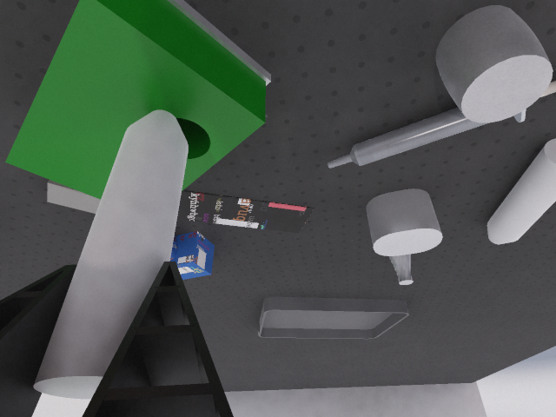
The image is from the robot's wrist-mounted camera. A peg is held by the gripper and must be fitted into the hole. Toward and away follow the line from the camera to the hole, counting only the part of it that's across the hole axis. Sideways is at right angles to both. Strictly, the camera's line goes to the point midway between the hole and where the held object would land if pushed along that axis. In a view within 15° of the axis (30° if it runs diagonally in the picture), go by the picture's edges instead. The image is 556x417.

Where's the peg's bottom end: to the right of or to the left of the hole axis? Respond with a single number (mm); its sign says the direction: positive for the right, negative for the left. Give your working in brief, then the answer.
Tip at [162, 122], hole at [182, 139]
Gap along the axis ≈ 0.6 mm
Pushed straight in, it lands at [163, 121]
Its miss has a component of 22.6 px to the left
Scale that way ≈ 2.78 px/mm
Offset = 22.6 / 2.78 = 8.1 mm
Answer: -8.1

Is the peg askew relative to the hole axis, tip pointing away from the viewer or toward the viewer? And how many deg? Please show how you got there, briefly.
If it were straight, the peg would be seen about 44° from end-on
It's seen about 39° from end-on
Its tail end leans 44 - 39 = 5° toward the viewer, so its tip points away from the viewer
Answer: Away, 5 degrees

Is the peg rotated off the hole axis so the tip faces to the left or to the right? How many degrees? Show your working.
Tip at [162, 122]
50 mm back along its center line: [134, 233]
If it were straight, that would be at [131, 242]
The difference has a component of 1.3 px to the right
At about 3.85 px/mm, that's 1.3 / 3.85 = 0.3 mm
Its tail end leans asin(0.3 / 50) = 0° that way
Answer: 0 degrees

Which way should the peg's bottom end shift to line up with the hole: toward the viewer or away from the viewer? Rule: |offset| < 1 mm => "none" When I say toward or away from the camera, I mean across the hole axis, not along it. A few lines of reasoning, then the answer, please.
Tip at [162, 122], hole at [182, 139]
Gap along the axis ≈ 0.6 mm
Pushed straight in, it lands at [163, 121]
Its miss has a component of 12.7 px toward the viewer
Scale that way ≈ 1.86 px/mm
Offset = 12.7 / 1.86 = 6.8 mm
Answer: Away
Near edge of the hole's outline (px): [187, 119]
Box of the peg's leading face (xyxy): [147, 109, 177, 134]
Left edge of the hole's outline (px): [152, 131]
